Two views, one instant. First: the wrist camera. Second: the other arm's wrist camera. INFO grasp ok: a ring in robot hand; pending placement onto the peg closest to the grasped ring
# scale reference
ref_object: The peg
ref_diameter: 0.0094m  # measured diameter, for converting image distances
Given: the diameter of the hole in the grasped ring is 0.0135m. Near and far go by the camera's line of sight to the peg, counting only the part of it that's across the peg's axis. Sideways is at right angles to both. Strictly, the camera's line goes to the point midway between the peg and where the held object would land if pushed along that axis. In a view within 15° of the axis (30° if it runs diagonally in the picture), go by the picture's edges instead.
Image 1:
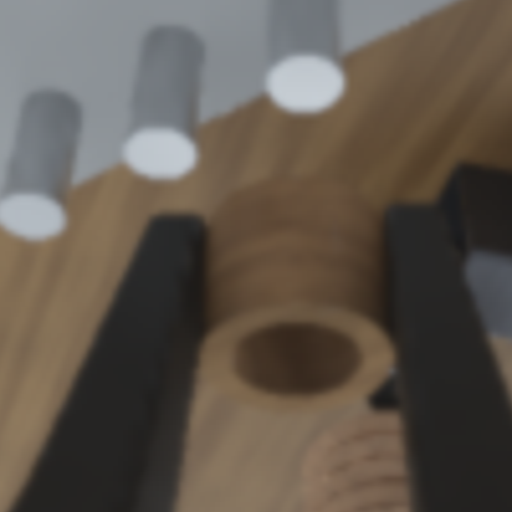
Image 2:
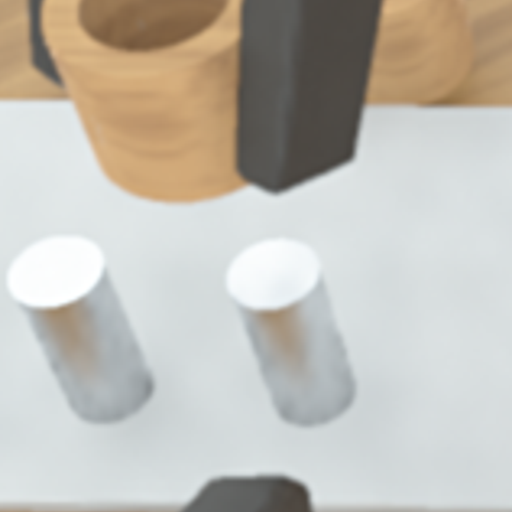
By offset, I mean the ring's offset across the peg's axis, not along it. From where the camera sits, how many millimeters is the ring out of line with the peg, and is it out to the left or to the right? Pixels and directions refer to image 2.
2 mm, to the left
